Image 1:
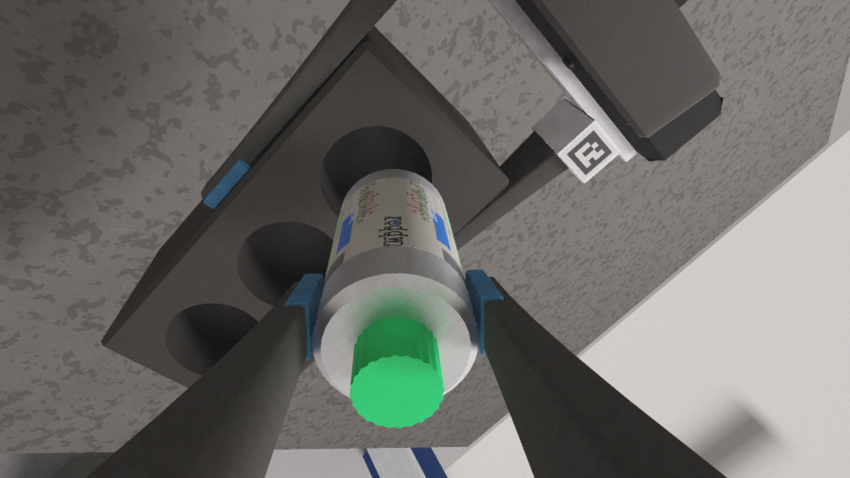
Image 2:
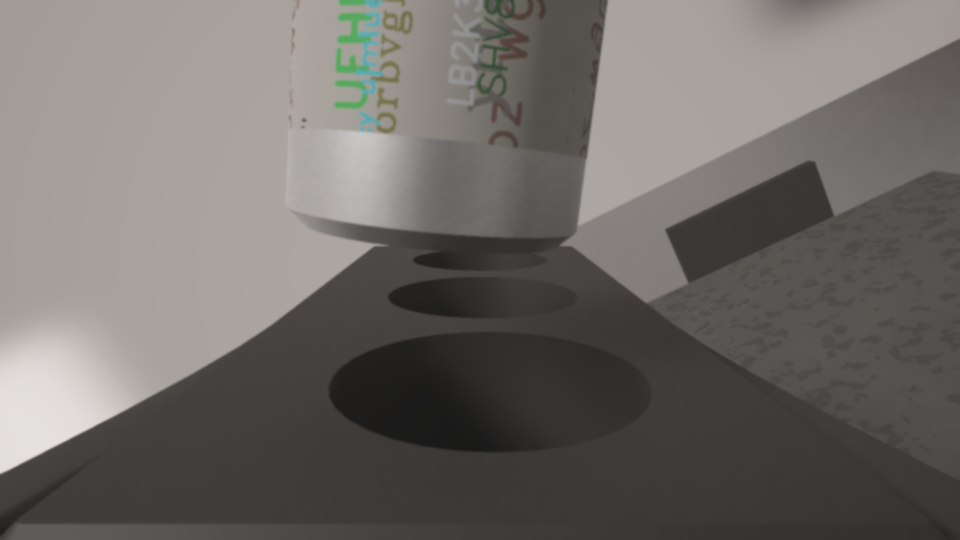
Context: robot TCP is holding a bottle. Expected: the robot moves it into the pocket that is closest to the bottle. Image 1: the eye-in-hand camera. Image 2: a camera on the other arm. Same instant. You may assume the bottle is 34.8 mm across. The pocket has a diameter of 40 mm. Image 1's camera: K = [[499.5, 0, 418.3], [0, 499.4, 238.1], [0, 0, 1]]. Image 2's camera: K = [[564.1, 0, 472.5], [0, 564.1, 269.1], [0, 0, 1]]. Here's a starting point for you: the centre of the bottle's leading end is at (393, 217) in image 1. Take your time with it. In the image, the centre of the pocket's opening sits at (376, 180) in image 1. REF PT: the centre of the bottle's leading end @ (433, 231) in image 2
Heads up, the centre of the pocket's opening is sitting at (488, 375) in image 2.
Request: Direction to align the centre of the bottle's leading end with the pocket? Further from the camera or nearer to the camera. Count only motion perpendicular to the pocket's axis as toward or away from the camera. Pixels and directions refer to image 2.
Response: Nearer
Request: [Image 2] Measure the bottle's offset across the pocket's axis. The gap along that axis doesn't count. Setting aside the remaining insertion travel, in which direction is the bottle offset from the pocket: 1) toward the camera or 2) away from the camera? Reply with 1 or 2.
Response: 2
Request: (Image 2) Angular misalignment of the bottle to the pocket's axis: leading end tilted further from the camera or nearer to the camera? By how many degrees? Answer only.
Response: 1° further
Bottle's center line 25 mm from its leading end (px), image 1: (394, 251)
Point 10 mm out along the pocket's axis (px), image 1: (378, 192)
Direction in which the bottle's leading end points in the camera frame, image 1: [-0.05, -0.43, 0.90]
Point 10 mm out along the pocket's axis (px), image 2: (489, 299)
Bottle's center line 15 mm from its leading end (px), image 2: (443, 106)
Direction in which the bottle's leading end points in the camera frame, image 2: [-0.10, 0.98, 0.18]
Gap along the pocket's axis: 18.5 mm
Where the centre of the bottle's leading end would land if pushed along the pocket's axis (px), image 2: (434, 374)
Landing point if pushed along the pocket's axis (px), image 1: (389, 194)
